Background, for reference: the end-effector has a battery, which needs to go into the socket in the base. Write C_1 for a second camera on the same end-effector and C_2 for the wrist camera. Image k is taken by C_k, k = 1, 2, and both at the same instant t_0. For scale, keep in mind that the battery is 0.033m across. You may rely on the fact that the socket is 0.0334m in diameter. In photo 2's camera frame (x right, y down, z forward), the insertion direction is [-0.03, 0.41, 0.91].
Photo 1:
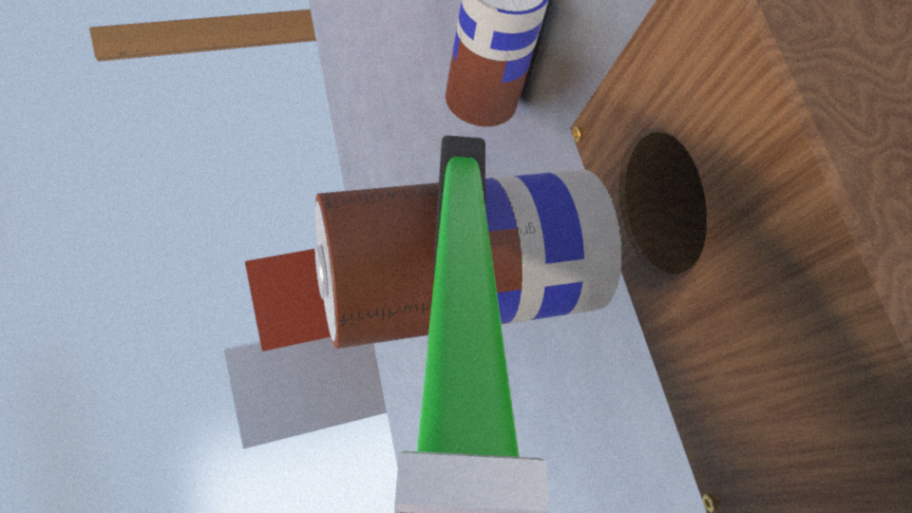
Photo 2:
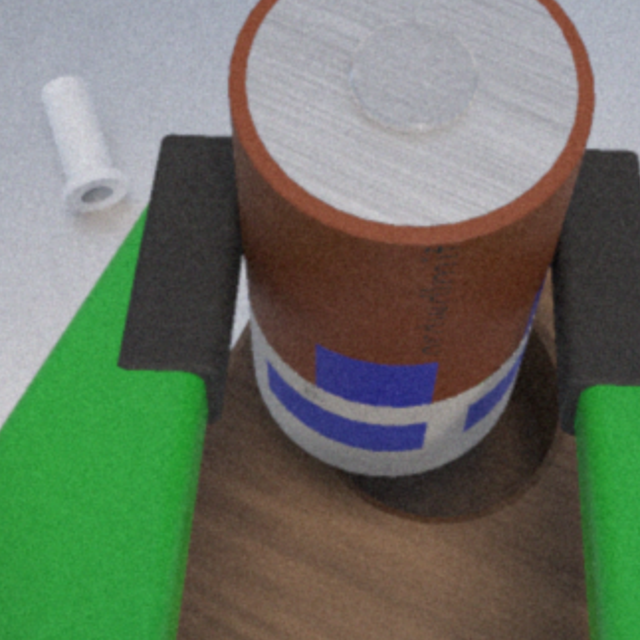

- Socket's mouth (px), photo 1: [658, 204]
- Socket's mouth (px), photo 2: [438, 394]
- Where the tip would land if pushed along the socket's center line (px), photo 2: [385, 392]
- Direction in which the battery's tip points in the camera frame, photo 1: [0.96, -0.11, 0.27]
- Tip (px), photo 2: [385, 351]
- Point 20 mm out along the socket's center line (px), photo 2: [445, 343]
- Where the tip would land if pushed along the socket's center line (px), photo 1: [650, 227]
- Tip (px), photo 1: [588, 240]
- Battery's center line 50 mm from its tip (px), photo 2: [406, 143]
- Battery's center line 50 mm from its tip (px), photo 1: [376, 265]
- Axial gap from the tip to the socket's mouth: 16.7 mm

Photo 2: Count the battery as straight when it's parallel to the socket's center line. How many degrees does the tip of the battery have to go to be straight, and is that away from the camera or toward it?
4°, away from the camera

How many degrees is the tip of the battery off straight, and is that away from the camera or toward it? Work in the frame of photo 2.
4°, toward the camera
